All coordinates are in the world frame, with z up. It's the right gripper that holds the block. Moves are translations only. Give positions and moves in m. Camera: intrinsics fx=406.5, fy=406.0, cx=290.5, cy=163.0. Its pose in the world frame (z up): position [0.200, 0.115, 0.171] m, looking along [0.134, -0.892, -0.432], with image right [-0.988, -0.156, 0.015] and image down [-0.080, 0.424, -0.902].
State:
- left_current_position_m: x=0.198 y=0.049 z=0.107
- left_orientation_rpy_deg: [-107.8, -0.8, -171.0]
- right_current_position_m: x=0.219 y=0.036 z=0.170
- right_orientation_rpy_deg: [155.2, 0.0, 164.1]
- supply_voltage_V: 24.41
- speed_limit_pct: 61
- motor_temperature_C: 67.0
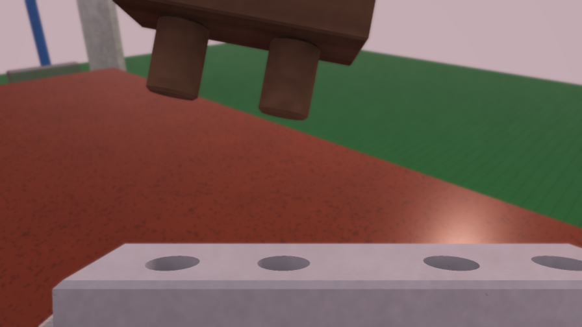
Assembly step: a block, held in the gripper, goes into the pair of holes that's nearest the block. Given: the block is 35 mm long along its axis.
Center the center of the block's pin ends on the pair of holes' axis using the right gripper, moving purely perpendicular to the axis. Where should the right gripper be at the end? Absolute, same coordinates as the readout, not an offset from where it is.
x=0.219 y=0.036 z=0.170
